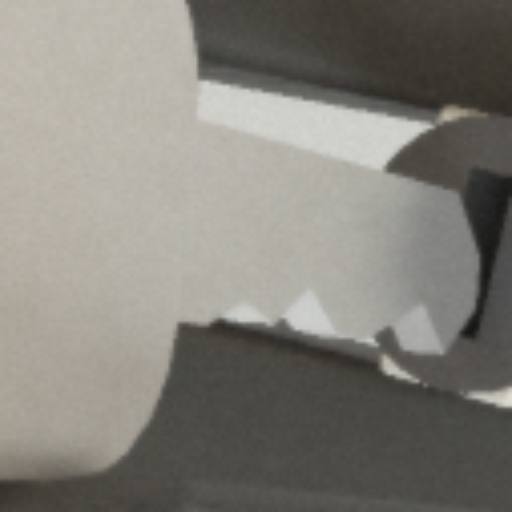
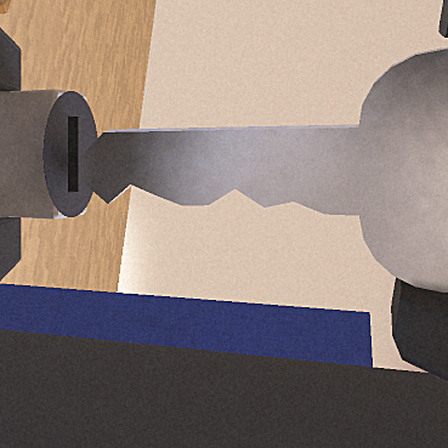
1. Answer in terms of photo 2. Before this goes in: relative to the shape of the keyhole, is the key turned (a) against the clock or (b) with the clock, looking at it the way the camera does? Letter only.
a
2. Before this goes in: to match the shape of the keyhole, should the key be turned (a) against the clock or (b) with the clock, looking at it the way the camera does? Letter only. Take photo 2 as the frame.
b
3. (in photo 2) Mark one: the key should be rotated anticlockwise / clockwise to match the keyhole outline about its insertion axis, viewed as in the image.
clockwise
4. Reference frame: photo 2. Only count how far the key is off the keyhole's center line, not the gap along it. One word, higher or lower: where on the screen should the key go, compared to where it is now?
higher
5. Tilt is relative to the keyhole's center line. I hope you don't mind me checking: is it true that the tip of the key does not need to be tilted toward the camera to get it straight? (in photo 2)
Yes
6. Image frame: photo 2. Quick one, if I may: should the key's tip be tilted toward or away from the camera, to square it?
Away
